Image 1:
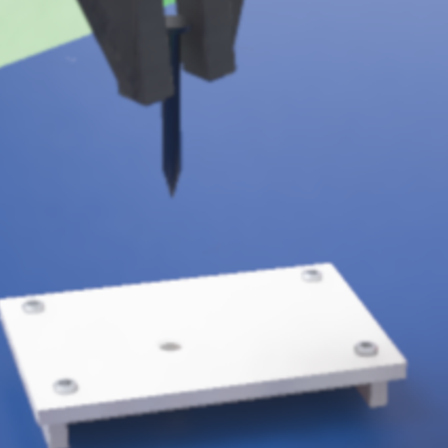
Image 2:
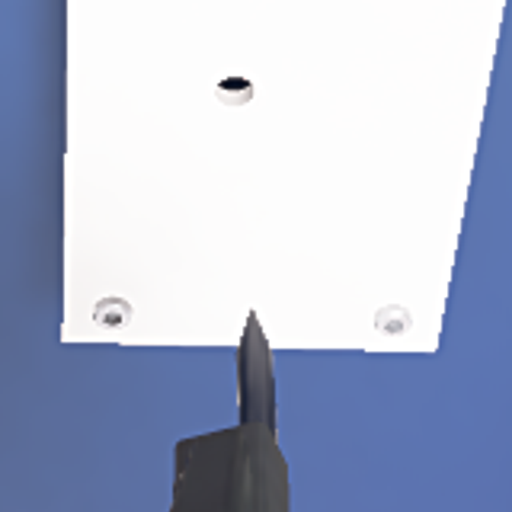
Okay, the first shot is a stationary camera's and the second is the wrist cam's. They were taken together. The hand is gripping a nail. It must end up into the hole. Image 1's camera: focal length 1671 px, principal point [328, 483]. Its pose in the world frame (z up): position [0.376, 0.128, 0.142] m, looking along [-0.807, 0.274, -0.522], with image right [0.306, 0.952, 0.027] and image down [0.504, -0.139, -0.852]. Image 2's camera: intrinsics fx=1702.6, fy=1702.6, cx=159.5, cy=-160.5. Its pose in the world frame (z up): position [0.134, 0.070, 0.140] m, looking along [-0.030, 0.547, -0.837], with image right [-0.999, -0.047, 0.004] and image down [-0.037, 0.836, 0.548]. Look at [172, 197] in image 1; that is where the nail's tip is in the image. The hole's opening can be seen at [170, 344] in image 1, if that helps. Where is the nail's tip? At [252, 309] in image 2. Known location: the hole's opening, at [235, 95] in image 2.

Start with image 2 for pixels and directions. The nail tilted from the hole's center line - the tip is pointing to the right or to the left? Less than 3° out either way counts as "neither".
neither
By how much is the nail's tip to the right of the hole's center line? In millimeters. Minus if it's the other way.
0
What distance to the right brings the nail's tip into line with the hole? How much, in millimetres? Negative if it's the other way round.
0
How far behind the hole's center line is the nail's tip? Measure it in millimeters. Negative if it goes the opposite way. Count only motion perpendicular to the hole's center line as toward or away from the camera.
1
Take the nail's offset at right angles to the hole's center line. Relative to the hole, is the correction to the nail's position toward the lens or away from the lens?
Toward the lens
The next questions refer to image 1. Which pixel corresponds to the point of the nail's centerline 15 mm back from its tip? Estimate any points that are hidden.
[171, 109]
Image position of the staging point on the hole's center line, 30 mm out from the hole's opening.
[166, 181]
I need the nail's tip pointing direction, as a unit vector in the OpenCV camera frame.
[-0.04, 0.85, 0.53]
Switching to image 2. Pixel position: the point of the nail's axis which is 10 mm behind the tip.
[256, 403]
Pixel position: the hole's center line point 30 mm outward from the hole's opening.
[249, 329]
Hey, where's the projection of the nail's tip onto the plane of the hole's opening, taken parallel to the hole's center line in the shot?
[238, 103]
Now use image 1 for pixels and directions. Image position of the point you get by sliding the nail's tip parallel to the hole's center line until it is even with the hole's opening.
[175, 342]
